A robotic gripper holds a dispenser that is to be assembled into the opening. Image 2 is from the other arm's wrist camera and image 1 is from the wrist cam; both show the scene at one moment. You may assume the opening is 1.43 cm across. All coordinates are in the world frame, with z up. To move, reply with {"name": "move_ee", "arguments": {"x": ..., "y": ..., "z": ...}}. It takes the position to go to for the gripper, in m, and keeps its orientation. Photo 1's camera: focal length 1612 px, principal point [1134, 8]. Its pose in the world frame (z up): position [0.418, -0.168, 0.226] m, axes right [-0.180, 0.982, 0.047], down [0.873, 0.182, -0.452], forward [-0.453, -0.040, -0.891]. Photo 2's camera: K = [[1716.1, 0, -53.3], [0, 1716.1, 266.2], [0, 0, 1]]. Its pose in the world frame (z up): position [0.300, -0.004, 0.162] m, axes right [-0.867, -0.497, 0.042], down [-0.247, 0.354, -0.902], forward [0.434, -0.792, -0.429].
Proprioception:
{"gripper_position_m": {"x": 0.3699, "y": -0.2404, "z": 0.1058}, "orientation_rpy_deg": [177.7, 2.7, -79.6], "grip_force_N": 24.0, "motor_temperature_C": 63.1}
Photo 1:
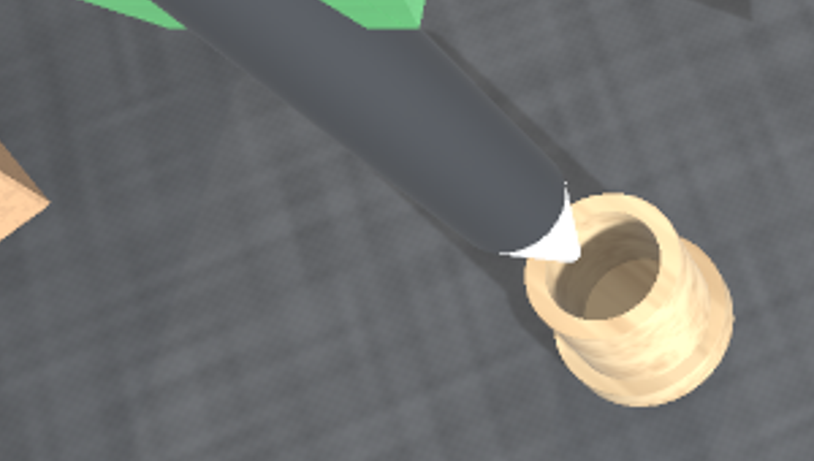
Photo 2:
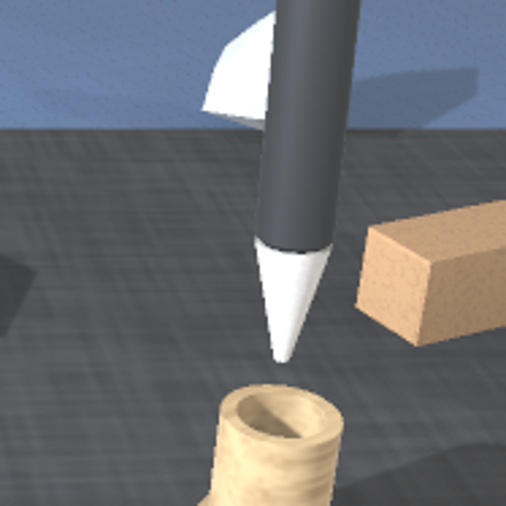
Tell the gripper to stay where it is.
{"name": "move_ee", "arguments": {"x": 0.3699, "y": -0.2404, "z": 0.1058}}
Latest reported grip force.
24.0 N
